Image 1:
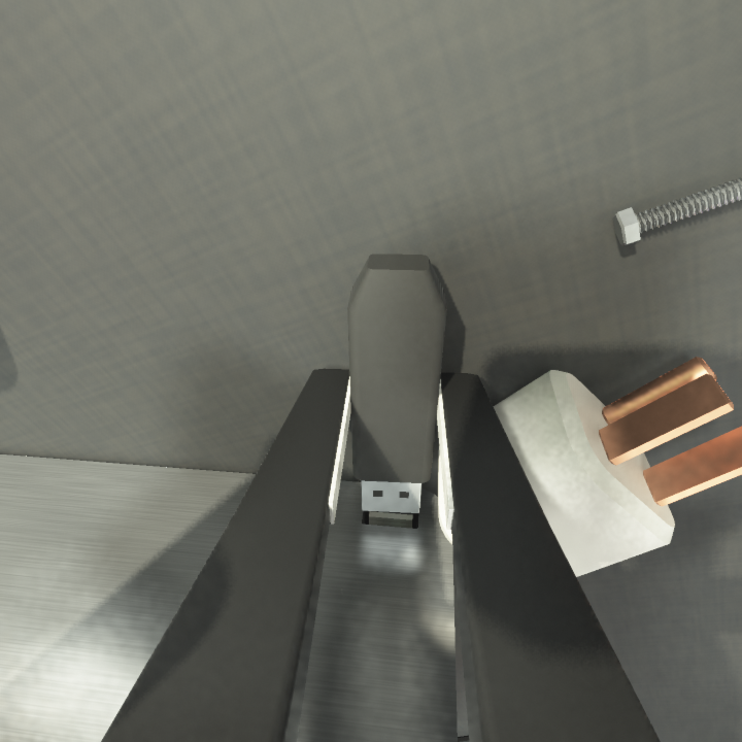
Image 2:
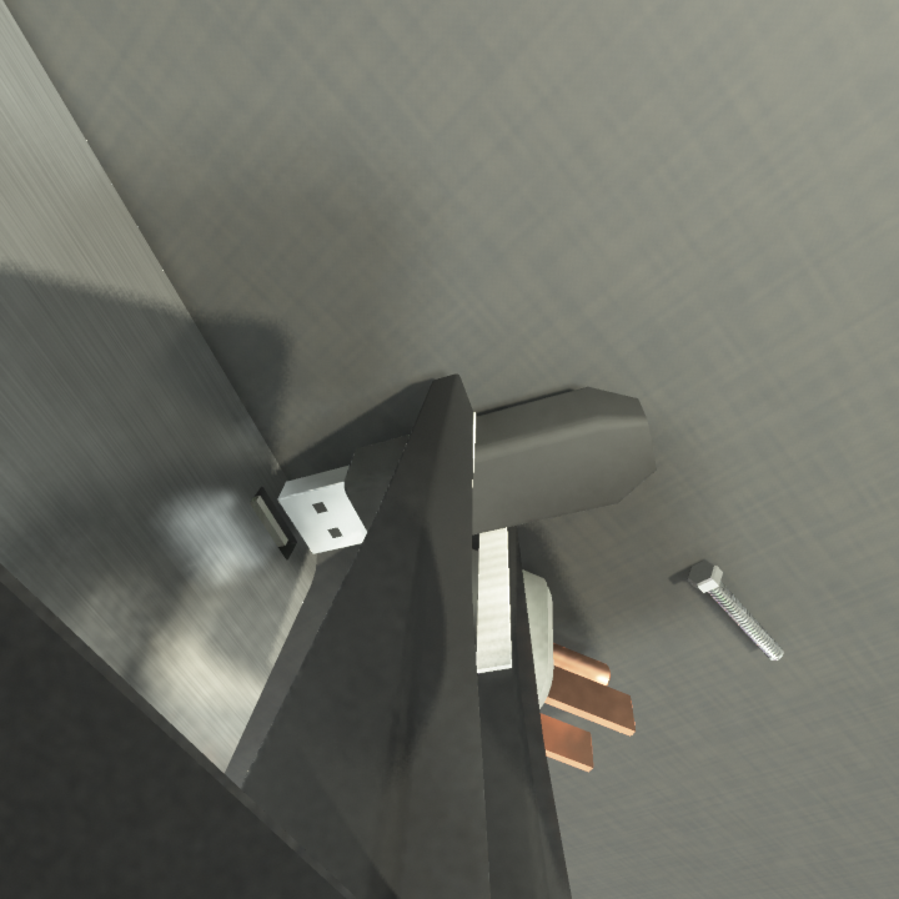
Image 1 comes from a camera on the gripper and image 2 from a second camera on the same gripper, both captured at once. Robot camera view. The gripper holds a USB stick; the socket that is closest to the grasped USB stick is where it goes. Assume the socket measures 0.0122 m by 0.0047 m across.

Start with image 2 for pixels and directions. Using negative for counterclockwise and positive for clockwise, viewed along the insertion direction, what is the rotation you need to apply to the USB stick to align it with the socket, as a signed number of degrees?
+3°

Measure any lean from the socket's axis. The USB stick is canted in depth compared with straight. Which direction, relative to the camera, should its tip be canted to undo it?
Away from the camera
